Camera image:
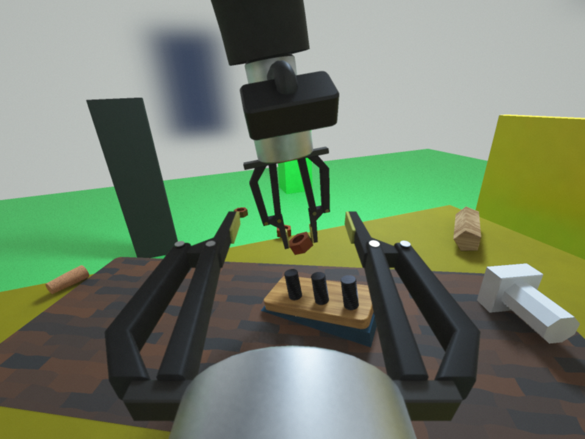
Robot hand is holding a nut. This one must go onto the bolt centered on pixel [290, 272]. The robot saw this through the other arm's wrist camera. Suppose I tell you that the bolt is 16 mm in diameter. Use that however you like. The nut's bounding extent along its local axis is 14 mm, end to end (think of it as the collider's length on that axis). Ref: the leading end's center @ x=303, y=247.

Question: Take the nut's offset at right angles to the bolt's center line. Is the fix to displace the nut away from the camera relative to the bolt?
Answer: No

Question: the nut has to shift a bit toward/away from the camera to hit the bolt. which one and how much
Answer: toward, 36.1 mm

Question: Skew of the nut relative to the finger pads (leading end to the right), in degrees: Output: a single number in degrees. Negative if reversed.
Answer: +20

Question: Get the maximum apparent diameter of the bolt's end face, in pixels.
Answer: 13

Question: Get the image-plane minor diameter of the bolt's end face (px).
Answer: 7

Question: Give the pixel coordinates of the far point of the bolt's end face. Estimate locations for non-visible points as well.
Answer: x=290, y=269

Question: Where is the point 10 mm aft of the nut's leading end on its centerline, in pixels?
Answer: x=299, y=241

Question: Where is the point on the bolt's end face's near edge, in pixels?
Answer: x=291, y=275

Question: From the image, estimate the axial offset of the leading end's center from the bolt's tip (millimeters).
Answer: 9.4

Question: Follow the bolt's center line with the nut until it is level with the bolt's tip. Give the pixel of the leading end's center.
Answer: x=304, y=254

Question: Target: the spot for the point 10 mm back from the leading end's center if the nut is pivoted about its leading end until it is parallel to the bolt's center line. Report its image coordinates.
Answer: x=302, y=240
